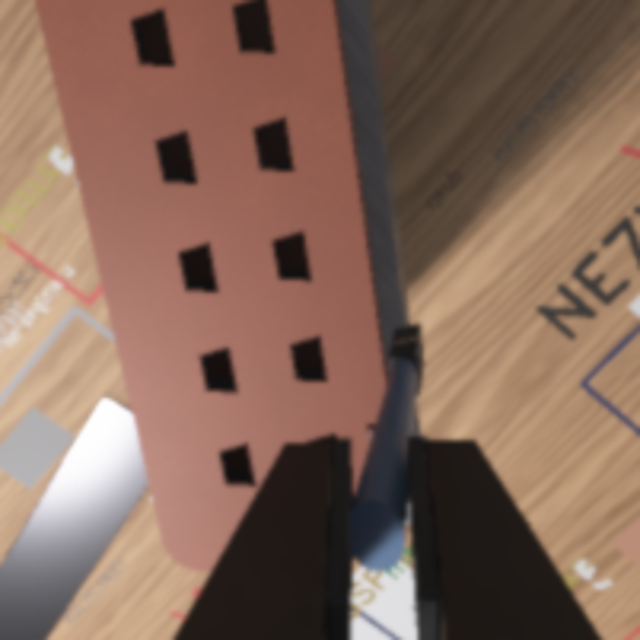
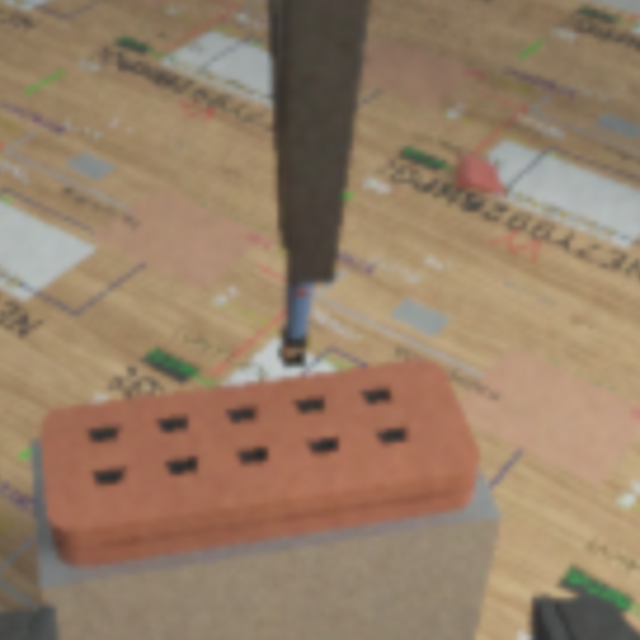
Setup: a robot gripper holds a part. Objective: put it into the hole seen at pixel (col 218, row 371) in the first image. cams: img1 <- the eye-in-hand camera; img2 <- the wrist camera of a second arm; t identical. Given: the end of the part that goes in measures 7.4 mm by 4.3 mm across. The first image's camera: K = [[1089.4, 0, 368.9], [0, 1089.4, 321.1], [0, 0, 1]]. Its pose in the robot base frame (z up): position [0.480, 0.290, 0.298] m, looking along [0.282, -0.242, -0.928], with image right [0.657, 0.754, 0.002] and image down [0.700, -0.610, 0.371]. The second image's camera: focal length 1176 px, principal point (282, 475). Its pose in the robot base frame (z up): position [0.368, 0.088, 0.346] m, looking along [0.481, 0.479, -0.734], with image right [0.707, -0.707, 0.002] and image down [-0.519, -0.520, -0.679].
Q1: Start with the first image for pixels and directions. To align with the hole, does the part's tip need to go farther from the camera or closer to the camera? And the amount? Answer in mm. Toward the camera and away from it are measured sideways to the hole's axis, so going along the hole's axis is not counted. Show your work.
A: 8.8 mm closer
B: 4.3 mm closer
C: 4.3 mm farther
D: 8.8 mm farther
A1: The first image: tip at (409, 343), hole at (218, 371)
The second image: tip at (293, 362), hole at (323, 445)
Let g be the gap along the axis, d the offset away from the first image's camera, and s the offset to the right in the first image
s ≈ 30.1 mm
In the first image it looks -13.0 mm out along the axis: 0.43 g + 0.88 d - 0.18 s = -13.0
In the second image it looks 21.9 mm out along the axis: 0.7 g + 0.72 s = 21.9
Solving: g = 0.3 mm, d = -8.8 mm
So: D

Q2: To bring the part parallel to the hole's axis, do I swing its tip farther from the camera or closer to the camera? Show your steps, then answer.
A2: If it were straight, the part would be seen about 23° from end-on
It's seen about 26° from end-on
Its tail end leans 26 - 23 = 3° farther from the camera, so its tip points closer to the camera
So: Farther
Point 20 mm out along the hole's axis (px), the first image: (200, 428)
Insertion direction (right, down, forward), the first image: [0.00, -0.37, 0.93]
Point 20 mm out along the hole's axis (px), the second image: (325, 386)
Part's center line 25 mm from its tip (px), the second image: (299, 294)
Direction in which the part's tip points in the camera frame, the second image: [-0.05, 0.59, 0.80]
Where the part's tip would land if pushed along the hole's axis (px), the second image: (293, 363)
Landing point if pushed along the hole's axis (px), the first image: (409, 342)
